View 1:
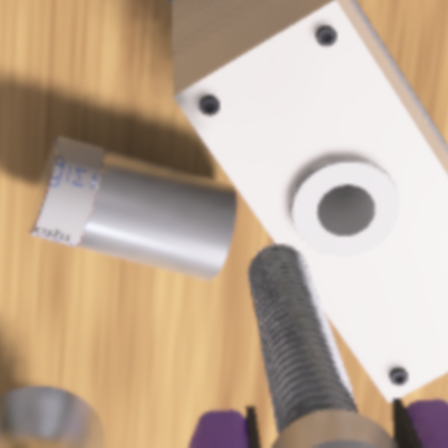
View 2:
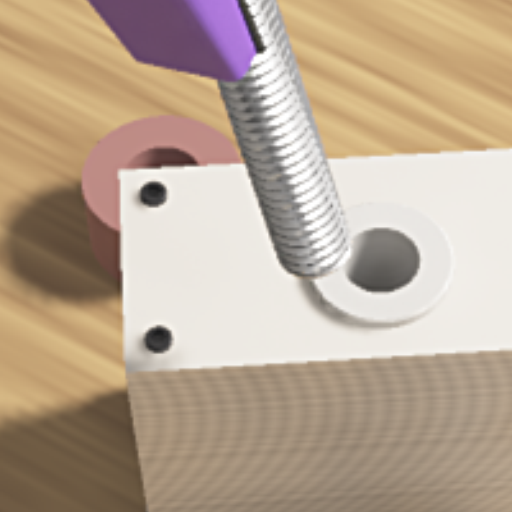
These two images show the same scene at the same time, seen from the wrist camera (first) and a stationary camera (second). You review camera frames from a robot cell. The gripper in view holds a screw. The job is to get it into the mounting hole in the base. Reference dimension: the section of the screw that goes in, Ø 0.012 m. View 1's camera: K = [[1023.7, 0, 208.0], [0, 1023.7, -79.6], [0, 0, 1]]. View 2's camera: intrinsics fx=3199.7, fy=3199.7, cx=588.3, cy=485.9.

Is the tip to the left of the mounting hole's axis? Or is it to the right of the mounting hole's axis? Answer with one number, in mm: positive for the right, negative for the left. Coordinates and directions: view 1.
-16
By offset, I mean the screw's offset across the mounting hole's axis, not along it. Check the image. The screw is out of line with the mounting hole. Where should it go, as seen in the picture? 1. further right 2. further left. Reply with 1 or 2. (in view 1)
1
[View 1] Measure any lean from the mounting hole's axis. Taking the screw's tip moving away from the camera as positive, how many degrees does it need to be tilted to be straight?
-11°
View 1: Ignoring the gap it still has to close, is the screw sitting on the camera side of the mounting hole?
Yes
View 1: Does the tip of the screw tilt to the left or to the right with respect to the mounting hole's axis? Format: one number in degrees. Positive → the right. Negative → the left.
-3
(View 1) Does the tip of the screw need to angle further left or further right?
Further right
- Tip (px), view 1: [277, 272]
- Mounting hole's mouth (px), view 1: [346, 210]
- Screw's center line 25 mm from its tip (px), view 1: [294, 333]
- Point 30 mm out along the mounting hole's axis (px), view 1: [372, 298]
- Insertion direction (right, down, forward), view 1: [-0.03, -0.27, 0.96]
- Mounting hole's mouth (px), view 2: [380, 260]
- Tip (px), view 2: [315, 251]
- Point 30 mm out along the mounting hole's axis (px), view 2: [377, 150]
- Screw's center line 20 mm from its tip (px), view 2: [287, 164]
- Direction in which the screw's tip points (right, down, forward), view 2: [0.14, 0.58, 0.80]
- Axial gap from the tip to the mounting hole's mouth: 24 mm
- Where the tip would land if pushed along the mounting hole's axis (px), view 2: [320, 334]
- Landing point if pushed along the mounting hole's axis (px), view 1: [266, 205]
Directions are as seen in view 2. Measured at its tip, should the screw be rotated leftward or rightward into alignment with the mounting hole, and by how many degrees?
Leftward, 10°
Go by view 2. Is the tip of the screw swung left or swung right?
It's swung right.
